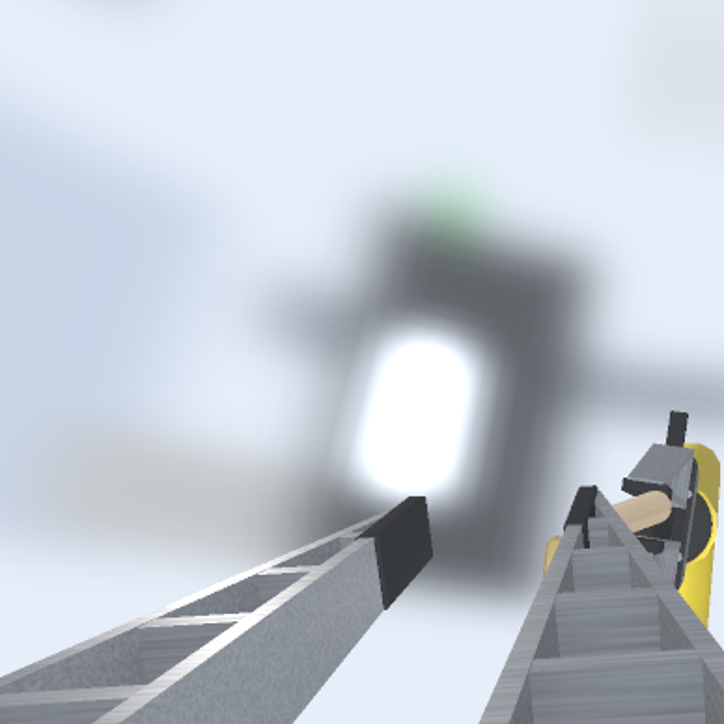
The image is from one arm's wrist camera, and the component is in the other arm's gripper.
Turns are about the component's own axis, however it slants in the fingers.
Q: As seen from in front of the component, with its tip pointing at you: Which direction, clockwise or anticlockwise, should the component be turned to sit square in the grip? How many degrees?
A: clockwise, 28 degrees
